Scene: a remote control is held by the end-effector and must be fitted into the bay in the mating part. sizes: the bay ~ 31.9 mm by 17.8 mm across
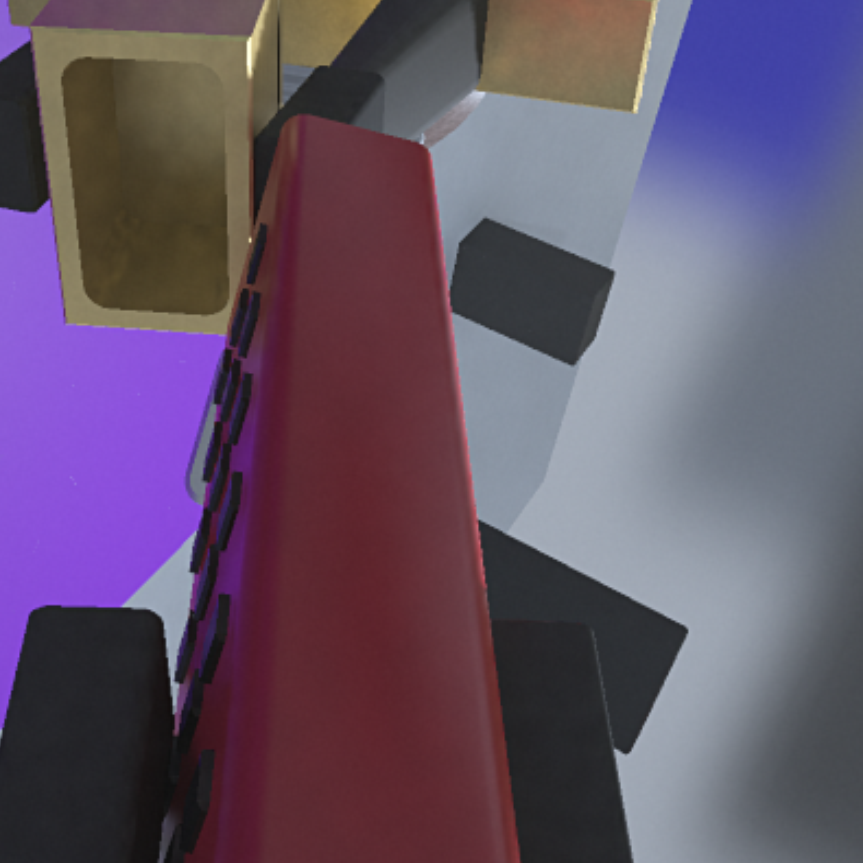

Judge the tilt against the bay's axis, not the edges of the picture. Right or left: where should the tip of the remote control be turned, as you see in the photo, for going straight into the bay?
right
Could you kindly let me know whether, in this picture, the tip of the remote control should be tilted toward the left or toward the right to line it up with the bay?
The tip should be tilted toward the right.
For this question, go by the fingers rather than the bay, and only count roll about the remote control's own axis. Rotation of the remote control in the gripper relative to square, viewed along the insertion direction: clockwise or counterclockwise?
Clockwise
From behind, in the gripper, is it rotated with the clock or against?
with
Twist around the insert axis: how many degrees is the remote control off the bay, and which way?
14°, clockwise
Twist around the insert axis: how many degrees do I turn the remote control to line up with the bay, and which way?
14°, counterclockwise
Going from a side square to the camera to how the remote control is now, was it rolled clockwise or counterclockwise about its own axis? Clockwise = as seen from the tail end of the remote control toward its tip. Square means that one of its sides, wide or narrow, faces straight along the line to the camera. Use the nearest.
Clockwise
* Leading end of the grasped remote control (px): (324, 249)
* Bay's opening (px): (149, 194)
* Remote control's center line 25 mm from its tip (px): (321, 384)
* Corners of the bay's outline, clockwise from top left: (58, 55), (223, 63), (229, 317), (85, 307)
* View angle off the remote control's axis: 31°
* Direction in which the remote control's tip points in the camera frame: [0.04, -0.59, 0.81]
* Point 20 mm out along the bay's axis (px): (108, 287)
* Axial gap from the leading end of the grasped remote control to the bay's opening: 3 mm
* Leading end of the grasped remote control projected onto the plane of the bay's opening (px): (327, 236)
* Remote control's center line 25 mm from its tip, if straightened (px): (301, 381)
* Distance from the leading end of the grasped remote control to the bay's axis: 21 mm
